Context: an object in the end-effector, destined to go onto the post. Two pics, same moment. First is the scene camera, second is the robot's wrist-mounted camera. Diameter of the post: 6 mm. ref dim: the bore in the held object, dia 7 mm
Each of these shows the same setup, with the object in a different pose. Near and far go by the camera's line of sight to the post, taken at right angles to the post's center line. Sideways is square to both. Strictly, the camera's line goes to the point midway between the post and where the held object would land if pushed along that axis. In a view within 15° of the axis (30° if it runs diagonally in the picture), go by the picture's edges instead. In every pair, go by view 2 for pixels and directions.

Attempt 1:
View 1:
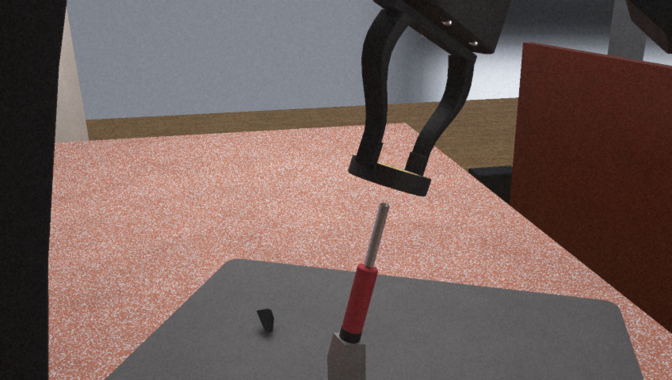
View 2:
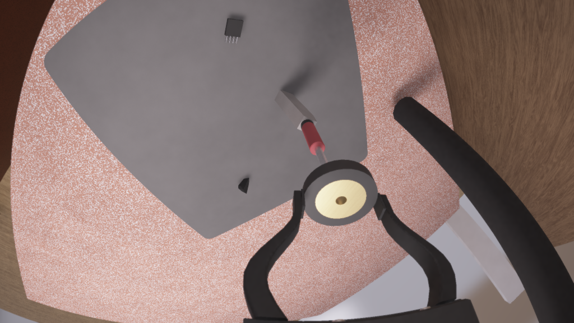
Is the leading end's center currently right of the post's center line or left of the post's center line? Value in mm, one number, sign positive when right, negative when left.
1.7

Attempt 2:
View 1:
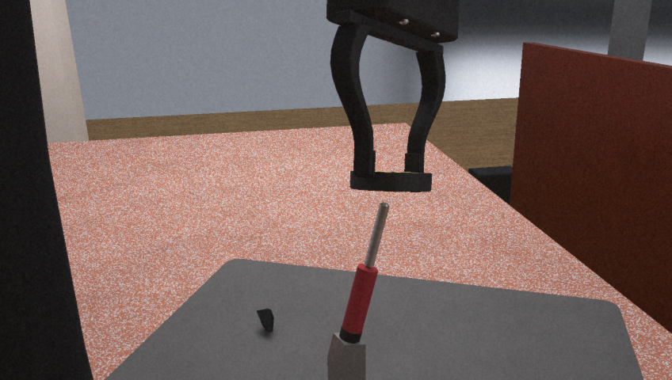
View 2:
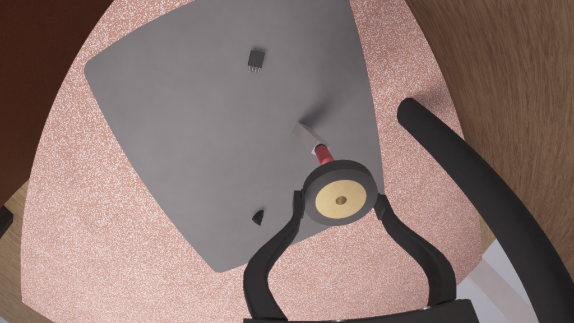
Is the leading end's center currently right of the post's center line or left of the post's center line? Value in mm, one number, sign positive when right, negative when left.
-1.7
